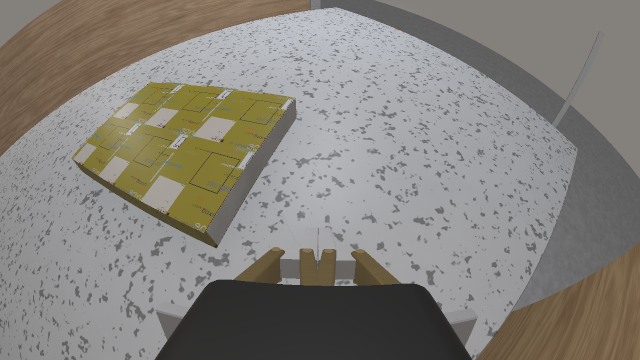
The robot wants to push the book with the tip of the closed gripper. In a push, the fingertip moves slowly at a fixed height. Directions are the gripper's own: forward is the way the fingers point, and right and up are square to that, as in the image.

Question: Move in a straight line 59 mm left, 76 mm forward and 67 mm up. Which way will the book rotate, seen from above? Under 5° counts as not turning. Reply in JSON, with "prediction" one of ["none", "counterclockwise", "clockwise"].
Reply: {"prediction": "counterclockwise"}

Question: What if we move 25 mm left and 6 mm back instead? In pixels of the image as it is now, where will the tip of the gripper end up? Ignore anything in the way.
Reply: [278, 237]

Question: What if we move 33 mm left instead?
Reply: [266, 233]
